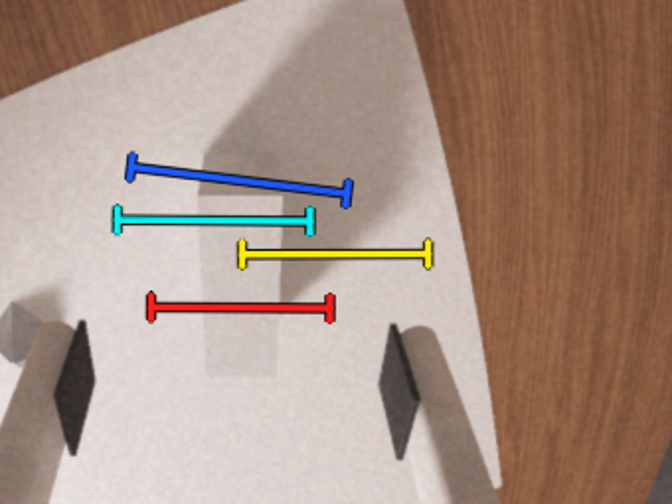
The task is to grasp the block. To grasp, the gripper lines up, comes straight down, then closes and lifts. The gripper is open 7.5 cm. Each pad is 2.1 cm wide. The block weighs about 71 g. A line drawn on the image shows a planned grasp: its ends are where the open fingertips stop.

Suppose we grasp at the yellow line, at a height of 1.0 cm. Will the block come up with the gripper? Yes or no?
No
